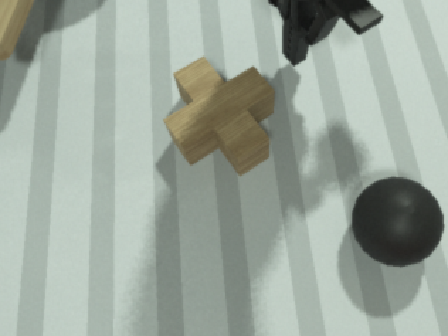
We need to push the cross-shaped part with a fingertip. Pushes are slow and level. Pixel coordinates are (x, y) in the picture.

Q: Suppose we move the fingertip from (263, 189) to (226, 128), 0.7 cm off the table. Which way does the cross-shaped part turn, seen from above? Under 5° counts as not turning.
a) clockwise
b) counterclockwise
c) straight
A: c
